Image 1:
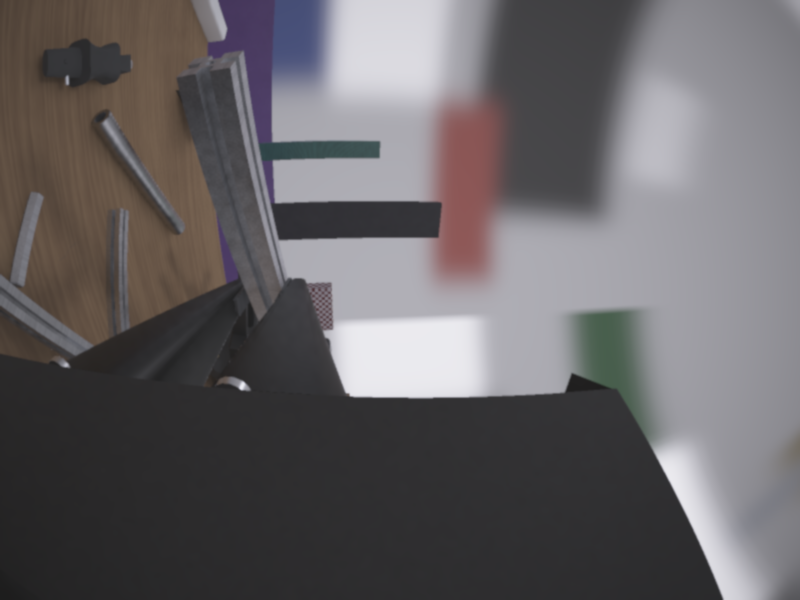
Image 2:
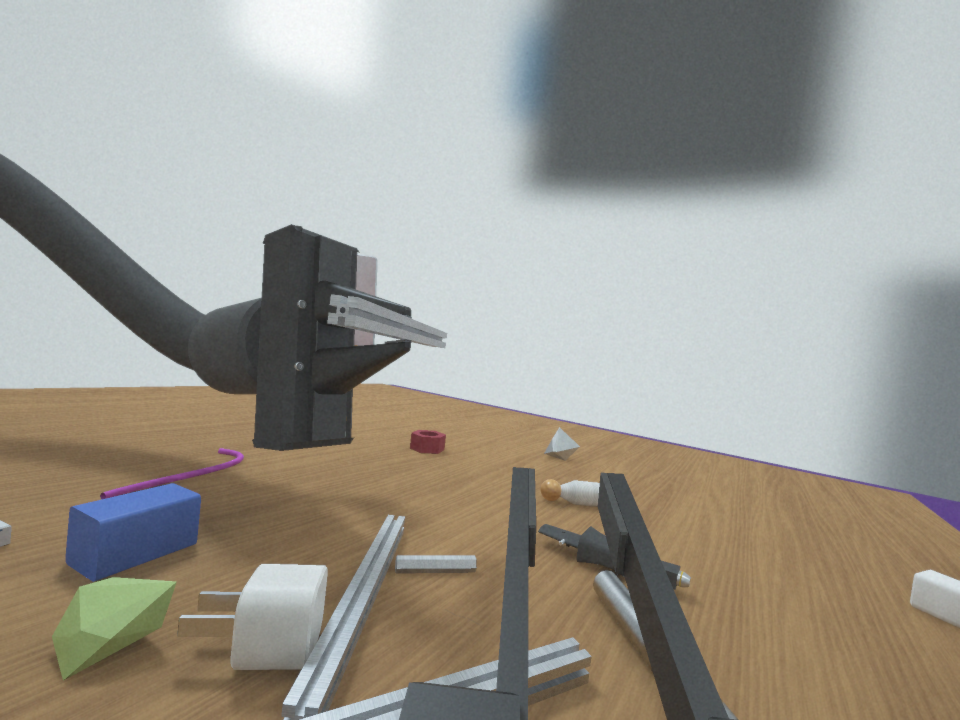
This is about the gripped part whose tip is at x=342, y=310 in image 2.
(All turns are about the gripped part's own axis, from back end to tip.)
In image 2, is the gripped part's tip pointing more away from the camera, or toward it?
Toward

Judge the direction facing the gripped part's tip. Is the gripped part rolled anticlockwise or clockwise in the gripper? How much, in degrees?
7° clockwise

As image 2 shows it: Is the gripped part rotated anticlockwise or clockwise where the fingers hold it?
Clockwise

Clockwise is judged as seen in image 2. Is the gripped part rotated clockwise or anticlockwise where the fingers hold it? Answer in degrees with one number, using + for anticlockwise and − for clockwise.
-7

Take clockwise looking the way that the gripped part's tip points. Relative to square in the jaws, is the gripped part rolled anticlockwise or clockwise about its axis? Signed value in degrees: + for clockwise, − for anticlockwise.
-7
